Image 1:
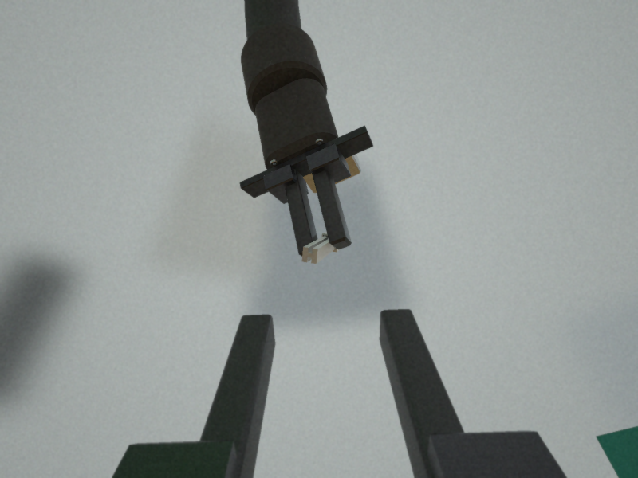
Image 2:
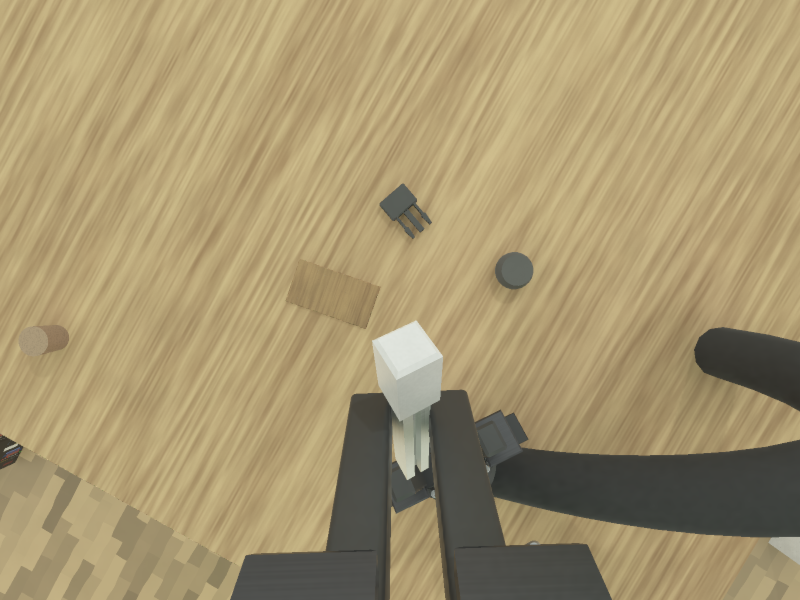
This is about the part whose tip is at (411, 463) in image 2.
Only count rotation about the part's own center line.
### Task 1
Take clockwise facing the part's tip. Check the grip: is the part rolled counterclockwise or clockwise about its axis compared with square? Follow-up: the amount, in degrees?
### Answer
Clockwise, 28 degrees
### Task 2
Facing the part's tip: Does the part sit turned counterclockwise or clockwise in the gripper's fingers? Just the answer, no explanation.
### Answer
Clockwise
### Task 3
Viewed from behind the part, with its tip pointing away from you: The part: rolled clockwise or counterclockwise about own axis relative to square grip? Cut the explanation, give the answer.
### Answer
Counterclockwise
